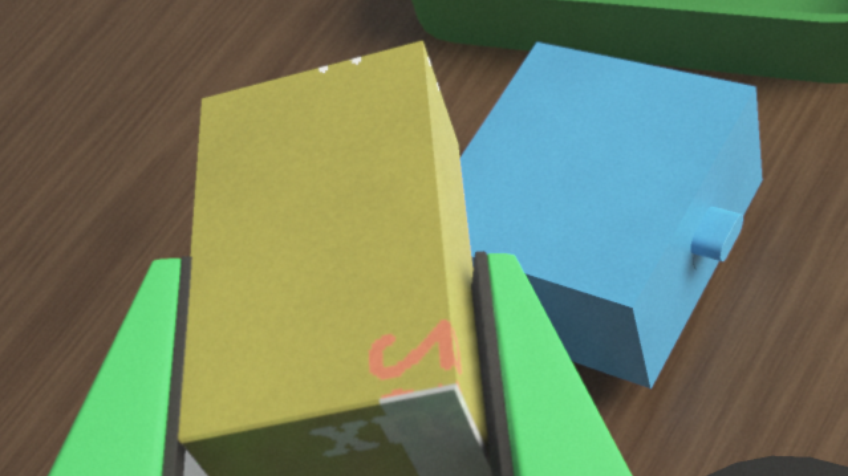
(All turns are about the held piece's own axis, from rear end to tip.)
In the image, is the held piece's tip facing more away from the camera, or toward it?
away

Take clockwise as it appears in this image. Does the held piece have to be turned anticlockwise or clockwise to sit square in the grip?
clockwise

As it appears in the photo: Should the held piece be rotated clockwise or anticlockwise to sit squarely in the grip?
clockwise
